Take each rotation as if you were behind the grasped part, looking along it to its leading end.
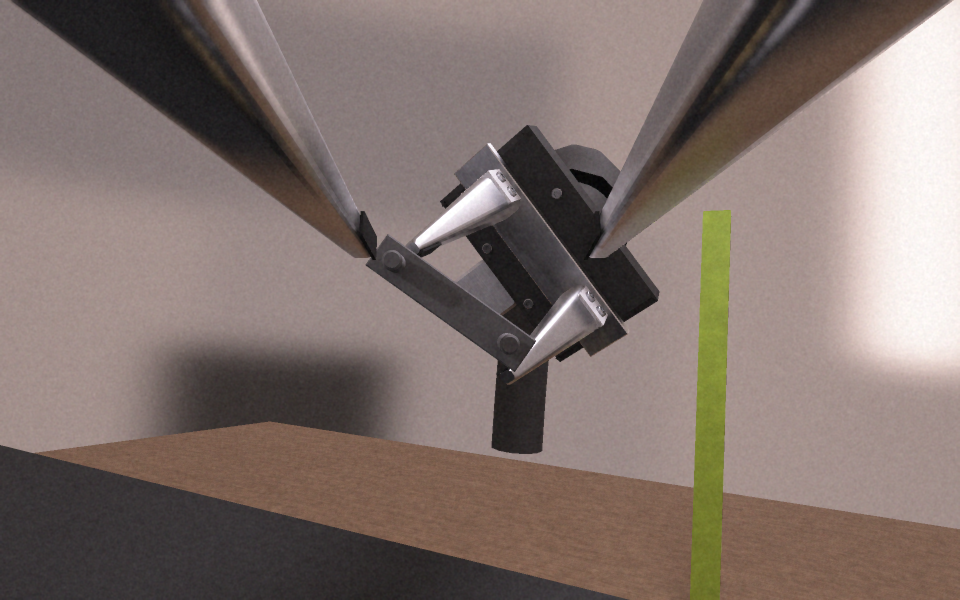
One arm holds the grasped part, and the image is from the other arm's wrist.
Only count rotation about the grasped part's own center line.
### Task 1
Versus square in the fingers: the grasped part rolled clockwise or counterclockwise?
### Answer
clockwise
